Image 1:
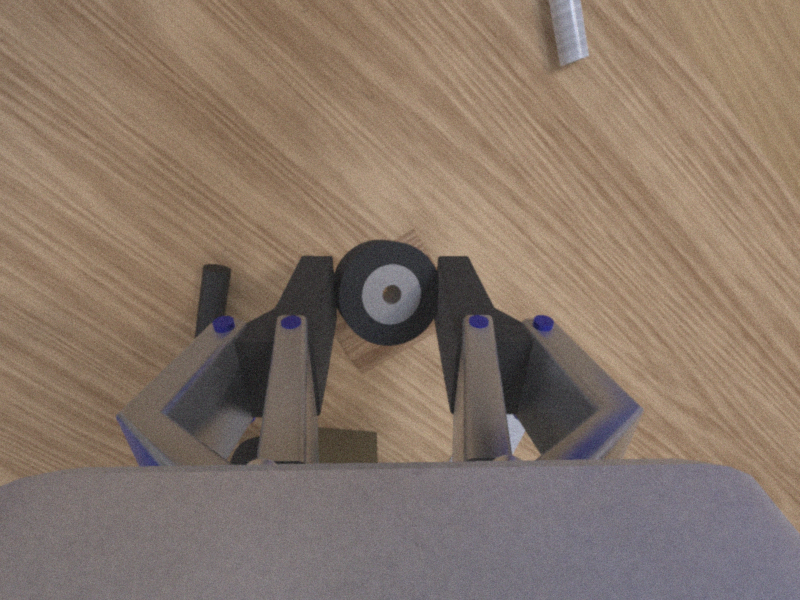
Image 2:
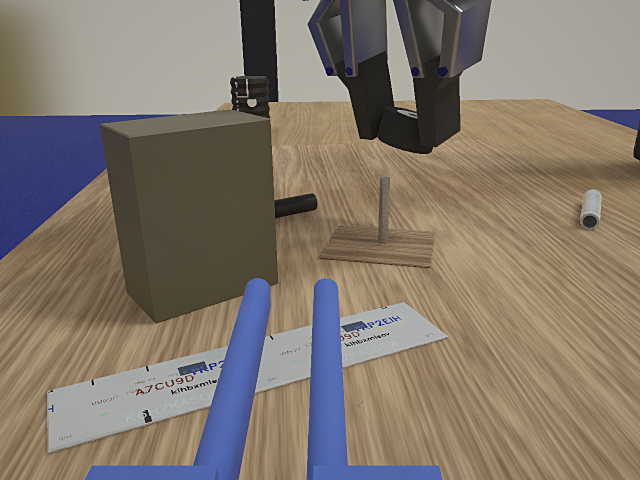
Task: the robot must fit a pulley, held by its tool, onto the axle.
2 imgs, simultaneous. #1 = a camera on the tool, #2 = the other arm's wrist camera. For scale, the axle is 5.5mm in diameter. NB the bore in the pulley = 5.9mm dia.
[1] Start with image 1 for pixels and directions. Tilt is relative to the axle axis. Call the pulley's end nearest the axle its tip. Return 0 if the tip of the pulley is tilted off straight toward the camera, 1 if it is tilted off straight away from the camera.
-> 1

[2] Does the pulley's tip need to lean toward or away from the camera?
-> It needs to lean toward the camera.

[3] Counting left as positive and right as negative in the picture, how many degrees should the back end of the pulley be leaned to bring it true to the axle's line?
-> 13°

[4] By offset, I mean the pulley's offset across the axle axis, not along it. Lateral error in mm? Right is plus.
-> -2.9 mm

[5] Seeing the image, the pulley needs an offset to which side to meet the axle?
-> The right

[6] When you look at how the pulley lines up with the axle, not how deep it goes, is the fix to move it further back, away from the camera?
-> Yes

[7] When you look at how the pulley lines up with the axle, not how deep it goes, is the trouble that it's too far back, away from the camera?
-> No
